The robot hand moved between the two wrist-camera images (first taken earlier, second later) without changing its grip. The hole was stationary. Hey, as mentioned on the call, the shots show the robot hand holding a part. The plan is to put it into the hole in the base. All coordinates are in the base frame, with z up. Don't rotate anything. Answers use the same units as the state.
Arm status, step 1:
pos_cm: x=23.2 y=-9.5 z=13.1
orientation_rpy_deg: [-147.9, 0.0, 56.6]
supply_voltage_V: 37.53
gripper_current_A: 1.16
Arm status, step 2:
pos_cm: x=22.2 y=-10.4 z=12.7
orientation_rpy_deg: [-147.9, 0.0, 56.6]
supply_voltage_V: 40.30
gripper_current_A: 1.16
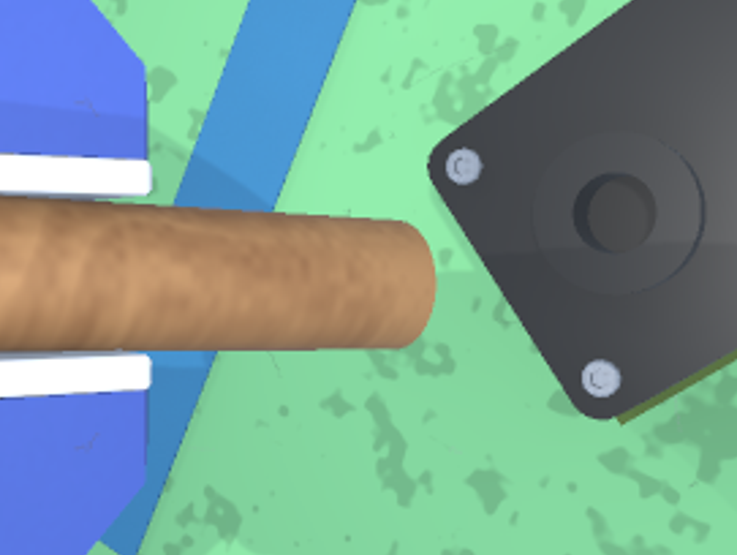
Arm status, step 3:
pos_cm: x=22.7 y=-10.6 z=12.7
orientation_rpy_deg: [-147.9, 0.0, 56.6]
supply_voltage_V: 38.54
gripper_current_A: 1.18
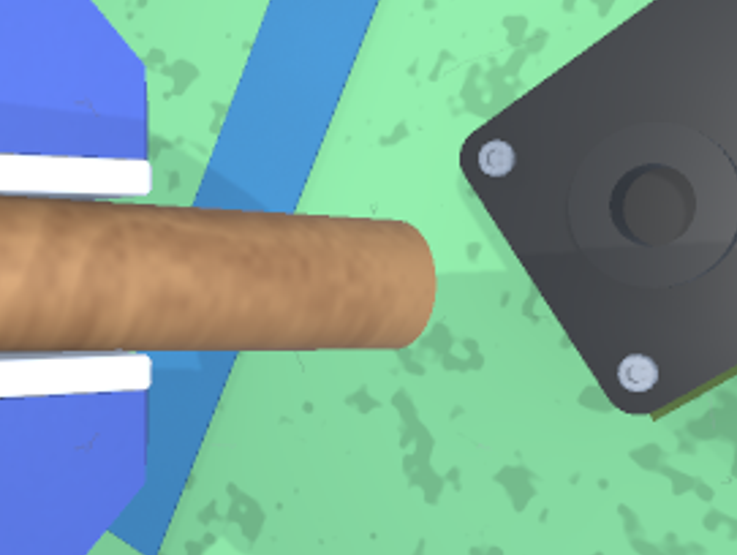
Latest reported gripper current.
1.18 A

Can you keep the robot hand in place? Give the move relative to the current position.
x=0.0 y=0.0 z=0.0
